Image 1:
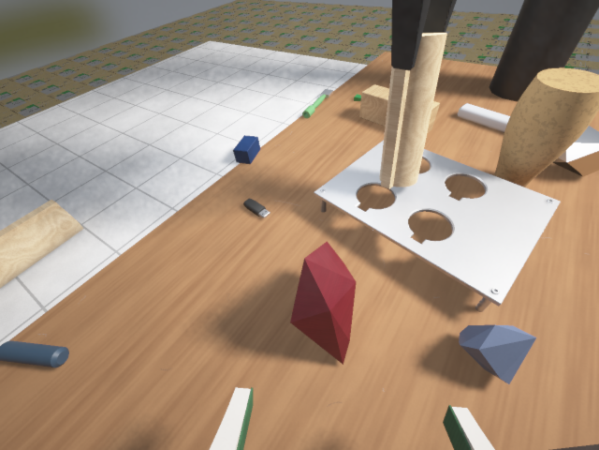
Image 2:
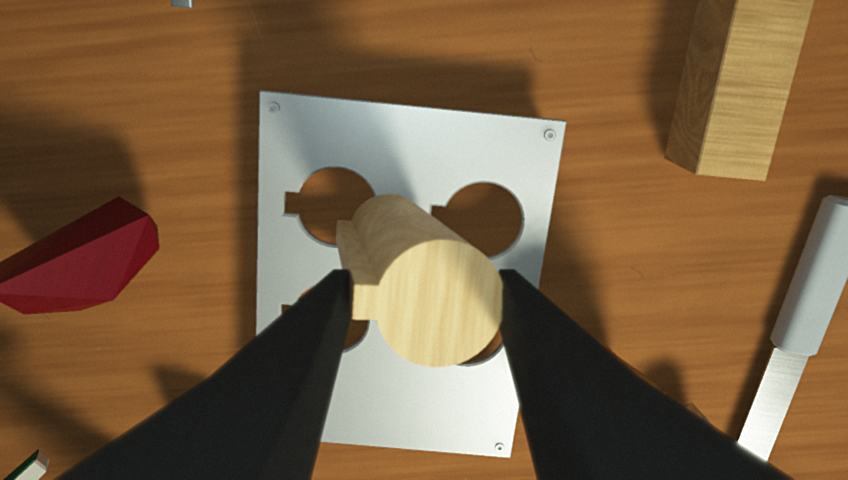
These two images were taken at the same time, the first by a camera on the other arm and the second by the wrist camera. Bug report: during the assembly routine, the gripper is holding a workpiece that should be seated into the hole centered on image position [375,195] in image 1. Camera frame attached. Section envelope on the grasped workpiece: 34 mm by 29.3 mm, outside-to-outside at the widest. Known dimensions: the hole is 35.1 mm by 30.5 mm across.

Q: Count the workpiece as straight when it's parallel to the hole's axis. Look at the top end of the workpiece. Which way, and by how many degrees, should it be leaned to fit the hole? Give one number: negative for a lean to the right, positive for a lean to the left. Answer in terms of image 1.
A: -3.6°

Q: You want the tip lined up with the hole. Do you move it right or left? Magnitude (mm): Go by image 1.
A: Left, 14.2 mm

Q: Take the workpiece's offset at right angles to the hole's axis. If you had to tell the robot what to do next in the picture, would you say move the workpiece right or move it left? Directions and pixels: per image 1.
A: I'd say move it left.

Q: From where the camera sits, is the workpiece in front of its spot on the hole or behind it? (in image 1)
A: behind

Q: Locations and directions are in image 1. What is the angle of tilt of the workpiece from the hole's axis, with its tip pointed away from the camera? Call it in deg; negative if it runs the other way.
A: -12.3

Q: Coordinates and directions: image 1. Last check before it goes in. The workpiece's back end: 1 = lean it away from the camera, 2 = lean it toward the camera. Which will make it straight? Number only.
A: 2

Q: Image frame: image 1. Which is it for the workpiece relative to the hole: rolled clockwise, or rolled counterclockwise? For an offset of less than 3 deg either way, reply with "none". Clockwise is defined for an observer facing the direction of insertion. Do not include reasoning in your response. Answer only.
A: none
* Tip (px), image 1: [398, 178]
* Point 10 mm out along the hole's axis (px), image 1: [377, 185]
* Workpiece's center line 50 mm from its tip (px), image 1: [408, 113]
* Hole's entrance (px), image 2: [336, 208]
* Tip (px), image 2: [388, 232]
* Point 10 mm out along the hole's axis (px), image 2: [332, 215]
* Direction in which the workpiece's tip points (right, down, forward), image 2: [-0.18, -0.18, 0.97]
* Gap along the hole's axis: 7.0 mm
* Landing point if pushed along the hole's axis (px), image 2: [389, 227]
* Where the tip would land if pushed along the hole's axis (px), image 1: [396, 185]
